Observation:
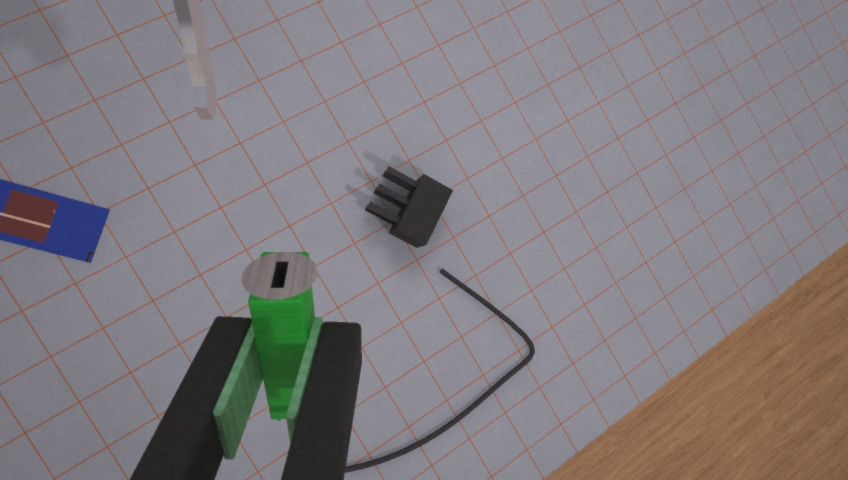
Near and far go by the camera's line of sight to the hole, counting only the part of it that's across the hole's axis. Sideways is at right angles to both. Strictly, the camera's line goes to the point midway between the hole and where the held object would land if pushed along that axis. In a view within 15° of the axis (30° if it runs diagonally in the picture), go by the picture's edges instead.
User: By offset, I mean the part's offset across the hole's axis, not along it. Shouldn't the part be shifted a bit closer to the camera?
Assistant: Yes
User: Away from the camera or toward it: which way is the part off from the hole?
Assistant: away
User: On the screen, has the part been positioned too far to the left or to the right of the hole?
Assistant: It has been positioned too far to the left.
